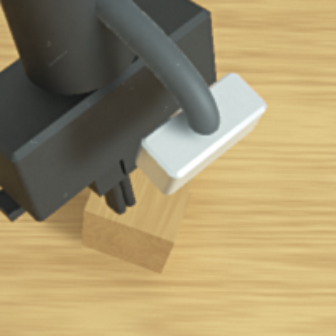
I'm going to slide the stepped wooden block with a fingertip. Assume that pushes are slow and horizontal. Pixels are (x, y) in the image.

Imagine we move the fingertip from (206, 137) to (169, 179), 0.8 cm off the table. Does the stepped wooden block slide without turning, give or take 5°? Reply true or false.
true
